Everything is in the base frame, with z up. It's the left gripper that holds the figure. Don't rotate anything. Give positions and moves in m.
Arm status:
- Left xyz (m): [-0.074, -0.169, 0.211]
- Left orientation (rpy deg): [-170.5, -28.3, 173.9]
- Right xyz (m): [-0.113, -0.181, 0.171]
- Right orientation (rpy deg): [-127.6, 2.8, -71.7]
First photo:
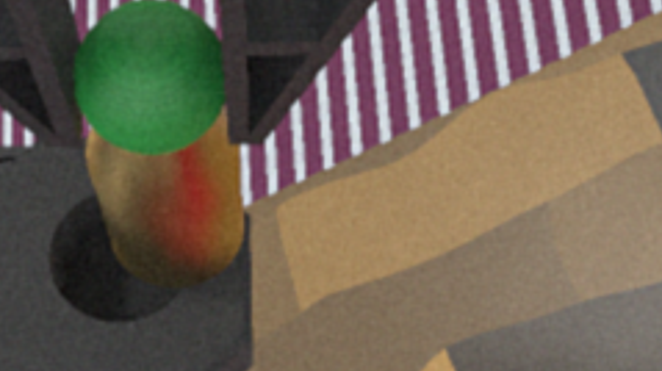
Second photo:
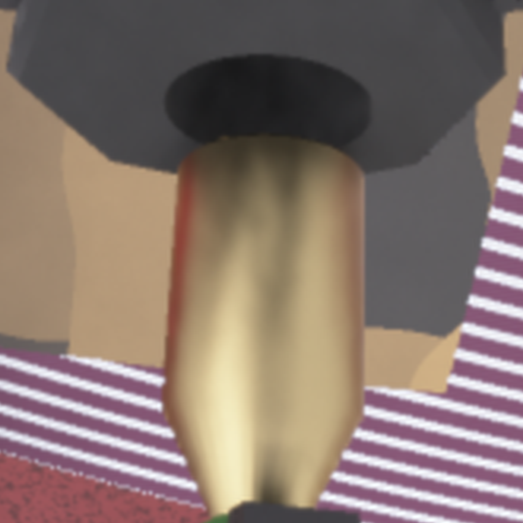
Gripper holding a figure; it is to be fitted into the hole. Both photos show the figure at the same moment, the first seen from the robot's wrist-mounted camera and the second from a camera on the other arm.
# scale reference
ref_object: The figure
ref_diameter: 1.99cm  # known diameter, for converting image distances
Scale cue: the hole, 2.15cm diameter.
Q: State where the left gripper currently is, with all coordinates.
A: [-0.074, -0.169, 0.211]

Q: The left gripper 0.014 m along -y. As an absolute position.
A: [-0.074, -0.183, 0.211]
